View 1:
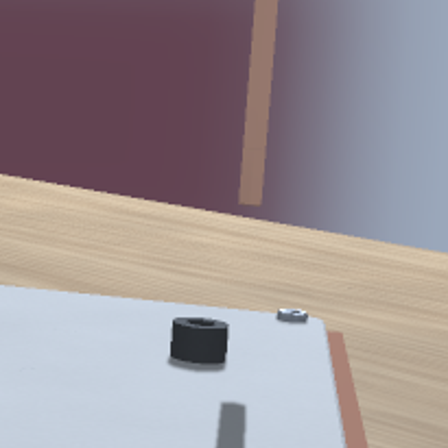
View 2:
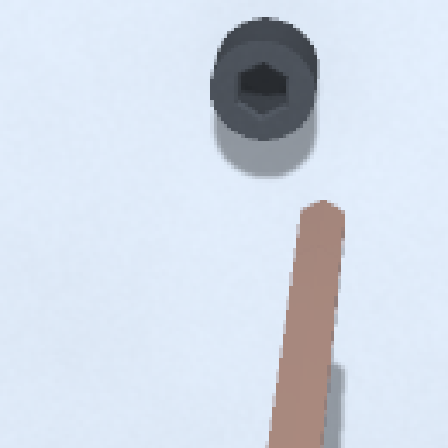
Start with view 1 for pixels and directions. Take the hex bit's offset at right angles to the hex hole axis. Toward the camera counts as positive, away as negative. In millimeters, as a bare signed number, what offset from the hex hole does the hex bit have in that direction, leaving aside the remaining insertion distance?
3

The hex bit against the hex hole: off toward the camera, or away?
toward the camera

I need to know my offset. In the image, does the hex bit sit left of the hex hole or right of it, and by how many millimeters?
Right of it, 6 mm

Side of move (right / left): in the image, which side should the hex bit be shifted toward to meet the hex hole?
Left

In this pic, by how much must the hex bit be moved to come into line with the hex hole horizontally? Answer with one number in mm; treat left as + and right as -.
+6 mm
